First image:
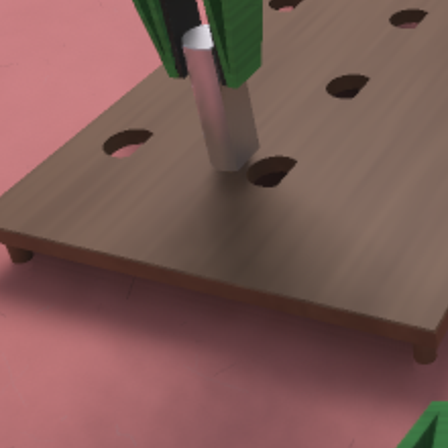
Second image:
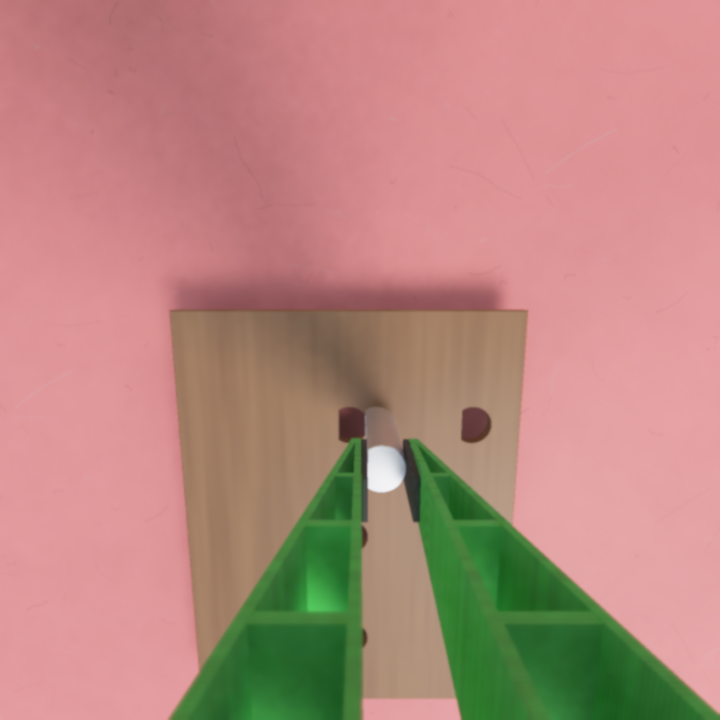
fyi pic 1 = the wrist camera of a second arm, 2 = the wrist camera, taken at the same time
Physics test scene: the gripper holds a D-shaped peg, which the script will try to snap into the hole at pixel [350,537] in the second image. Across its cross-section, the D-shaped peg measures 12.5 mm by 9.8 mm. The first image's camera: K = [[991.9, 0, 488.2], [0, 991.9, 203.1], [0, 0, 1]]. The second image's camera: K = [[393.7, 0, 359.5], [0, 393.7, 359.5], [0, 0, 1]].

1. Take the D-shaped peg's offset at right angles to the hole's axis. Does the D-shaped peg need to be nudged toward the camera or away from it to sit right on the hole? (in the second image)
Away from it
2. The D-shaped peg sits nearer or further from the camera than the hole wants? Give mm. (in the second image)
Nearer, 42.6 mm.
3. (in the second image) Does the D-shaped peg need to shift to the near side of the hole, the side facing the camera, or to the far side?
far
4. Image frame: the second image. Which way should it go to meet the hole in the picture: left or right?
Left
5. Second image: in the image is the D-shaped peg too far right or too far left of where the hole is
too far right
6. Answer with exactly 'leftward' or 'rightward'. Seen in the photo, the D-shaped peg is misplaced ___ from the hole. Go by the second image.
rightward
